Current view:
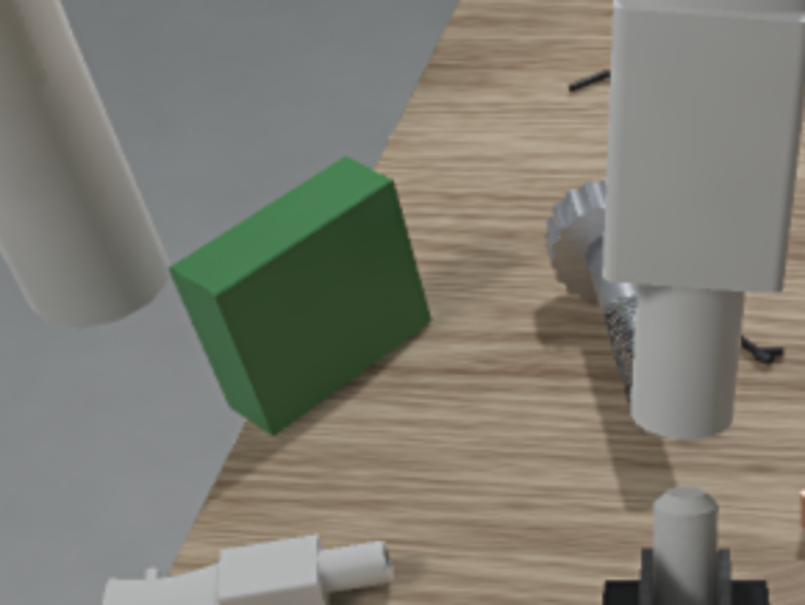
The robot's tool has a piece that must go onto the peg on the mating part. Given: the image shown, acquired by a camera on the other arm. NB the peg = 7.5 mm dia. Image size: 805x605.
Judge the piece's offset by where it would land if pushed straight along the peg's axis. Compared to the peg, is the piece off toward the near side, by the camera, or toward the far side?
Toward the far side, 6 mm.
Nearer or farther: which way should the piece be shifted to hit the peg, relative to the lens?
Nearer
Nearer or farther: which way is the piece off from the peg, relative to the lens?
Farther
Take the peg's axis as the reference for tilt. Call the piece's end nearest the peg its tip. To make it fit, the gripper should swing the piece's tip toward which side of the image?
Right
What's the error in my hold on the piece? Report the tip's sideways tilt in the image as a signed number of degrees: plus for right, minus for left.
-4°
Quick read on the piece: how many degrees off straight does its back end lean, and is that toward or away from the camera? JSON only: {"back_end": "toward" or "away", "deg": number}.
{"back_end": "toward", "deg": 13}
